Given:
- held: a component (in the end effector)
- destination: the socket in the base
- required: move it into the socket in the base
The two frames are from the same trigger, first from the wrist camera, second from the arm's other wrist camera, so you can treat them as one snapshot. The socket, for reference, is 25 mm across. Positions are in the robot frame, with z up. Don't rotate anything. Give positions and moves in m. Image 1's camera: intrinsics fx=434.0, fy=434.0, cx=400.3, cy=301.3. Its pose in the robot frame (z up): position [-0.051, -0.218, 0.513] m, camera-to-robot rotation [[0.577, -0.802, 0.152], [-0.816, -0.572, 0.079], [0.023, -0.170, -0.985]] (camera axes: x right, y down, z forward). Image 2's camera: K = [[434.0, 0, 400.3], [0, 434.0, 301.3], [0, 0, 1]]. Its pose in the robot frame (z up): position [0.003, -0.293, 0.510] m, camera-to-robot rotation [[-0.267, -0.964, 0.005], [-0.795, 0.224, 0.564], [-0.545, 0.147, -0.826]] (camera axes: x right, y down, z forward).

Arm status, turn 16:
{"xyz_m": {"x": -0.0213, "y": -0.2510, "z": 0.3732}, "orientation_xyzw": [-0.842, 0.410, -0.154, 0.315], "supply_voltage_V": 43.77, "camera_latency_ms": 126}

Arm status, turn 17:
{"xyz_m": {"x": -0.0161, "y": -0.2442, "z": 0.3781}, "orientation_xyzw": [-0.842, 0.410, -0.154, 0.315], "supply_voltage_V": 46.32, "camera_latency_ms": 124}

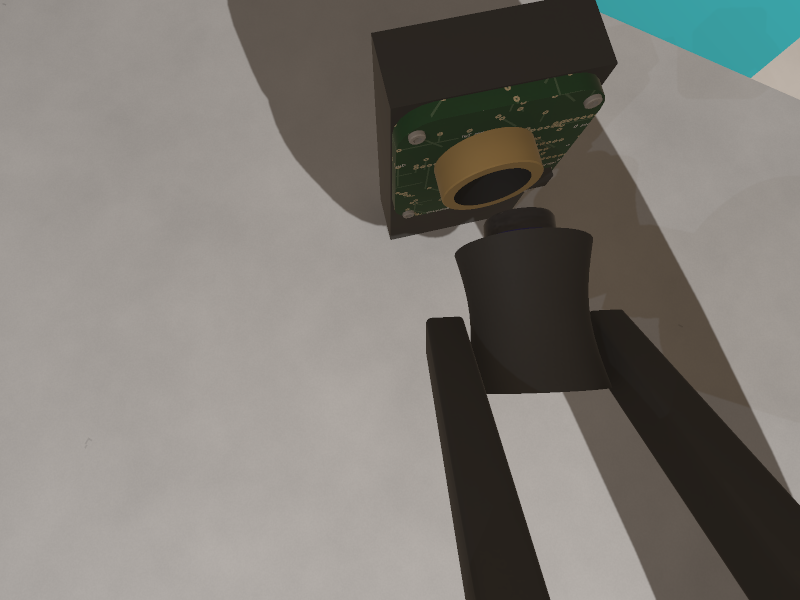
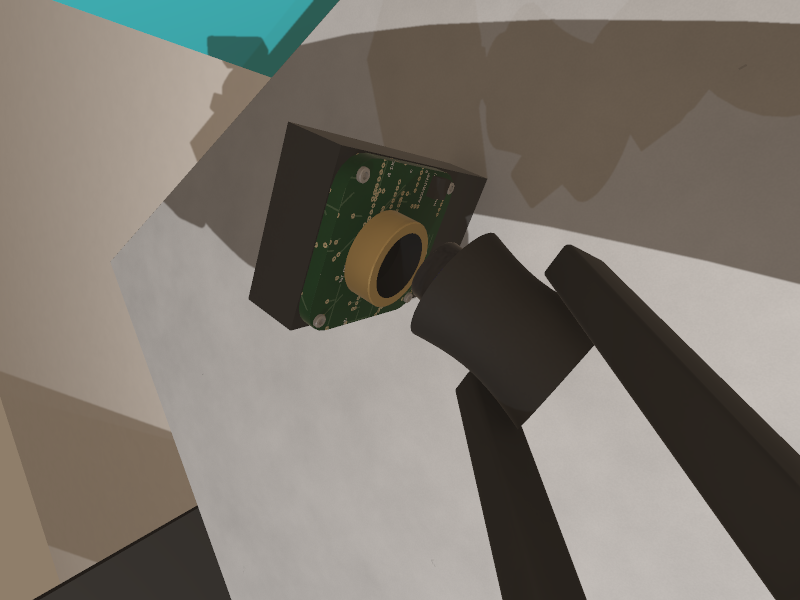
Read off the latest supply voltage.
46.32 V
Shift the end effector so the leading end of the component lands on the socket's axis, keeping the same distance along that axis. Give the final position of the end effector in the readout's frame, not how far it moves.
{"x": -0.0200, "y": -0.2407, "z": 0.3781}
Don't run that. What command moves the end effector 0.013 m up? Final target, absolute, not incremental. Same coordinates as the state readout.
{"x": -0.0161, "y": -0.2442, "z": 0.3911}
